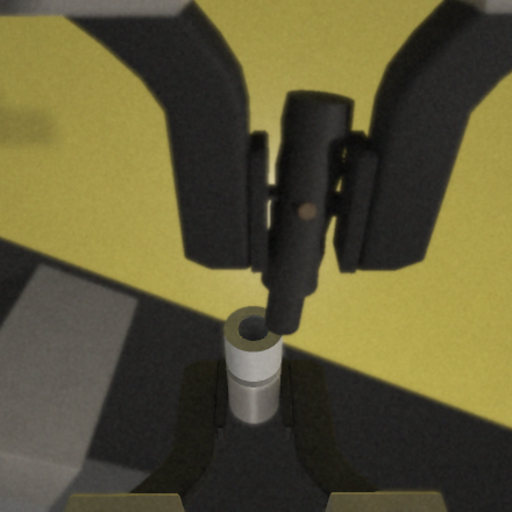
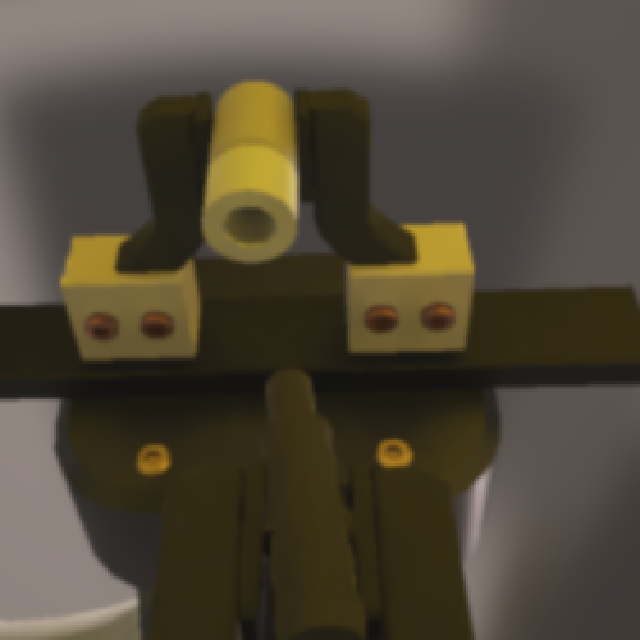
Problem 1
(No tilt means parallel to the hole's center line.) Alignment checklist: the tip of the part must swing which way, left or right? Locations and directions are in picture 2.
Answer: right
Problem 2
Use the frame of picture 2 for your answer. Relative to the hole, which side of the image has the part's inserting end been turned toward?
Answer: Left
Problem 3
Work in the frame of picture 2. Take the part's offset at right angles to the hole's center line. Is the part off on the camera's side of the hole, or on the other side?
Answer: the other side
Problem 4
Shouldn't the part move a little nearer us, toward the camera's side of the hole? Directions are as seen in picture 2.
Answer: Yes
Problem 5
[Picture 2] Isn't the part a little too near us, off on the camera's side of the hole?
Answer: No
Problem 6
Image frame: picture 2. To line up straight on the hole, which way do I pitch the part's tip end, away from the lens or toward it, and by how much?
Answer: Toward the lens, 7°
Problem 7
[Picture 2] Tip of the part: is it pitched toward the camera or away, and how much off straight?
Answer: Away, 7°
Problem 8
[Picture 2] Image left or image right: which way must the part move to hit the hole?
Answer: Image left
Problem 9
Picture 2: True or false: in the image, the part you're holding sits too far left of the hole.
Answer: False
